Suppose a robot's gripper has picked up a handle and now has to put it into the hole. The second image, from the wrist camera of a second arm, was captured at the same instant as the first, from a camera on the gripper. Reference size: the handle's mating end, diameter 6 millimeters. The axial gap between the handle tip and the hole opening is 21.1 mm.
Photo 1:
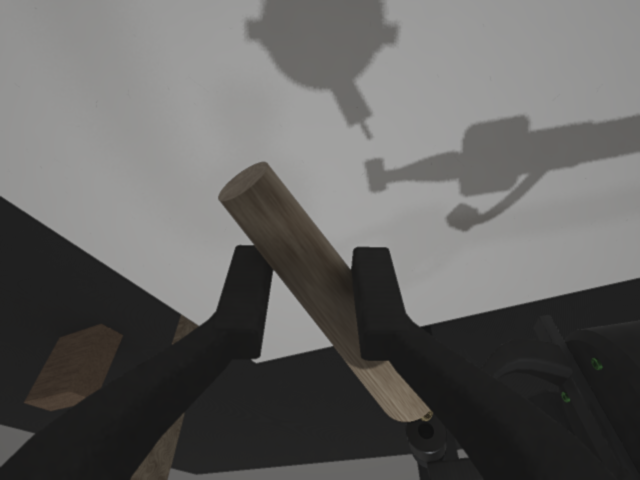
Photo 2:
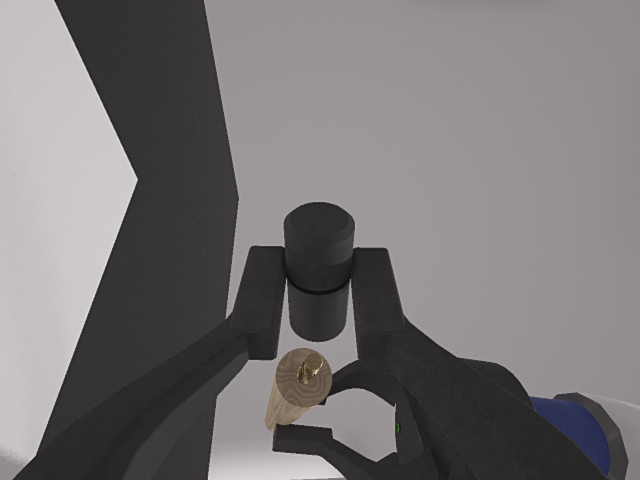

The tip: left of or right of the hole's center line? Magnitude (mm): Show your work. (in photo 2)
Tip at (314, 361), hole at (317, 319)
Gap along the axis ≈ 21.1 mm
Pushed straight in, it lands at (314, 320)
Its miss has a component of 3.6 px left
Scale that way ≈ 3.38 px/mm
Offset = 3.6 / 3.38 = 1.1 mm
So: 1.1 mm left
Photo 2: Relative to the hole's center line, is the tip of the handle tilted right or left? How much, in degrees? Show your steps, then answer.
Tip at (314, 361)
50 mm back along its center line: (291, 395)
If it were straight, that would be at (313, 429)
The difference has a component of 22.7 px left
At about 2.32 px/mm, that's 22.7 / 2.32 = 9.8 mm
Its rear end leans asin(9.8 / 50) = 11° that way, so its tip points right
So: 11 degrees right
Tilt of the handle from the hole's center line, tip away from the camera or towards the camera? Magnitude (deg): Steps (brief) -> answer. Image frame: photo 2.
Tip at (314, 361)
50 mm back along its center line: (291, 395)
If it were straight, that would be at (313, 429)
The difference has a component of 30.7 px away from the camera
At about 2.32 px/mm, that's 30.7 / 2.32 = 13.2 mm
Its rear end leans asin(13.2 / 50) = 15° that way, so its tip points towards the camera
So: 15 degrees towards
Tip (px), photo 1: (425, 413)
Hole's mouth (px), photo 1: (425, 430)
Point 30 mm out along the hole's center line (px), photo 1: (423, 409)
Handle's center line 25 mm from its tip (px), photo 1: (400, 381)
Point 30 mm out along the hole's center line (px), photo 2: (316, 374)
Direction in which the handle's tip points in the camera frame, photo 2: [0.21, -0.57, -0.79]
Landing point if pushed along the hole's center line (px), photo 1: (426, 427)
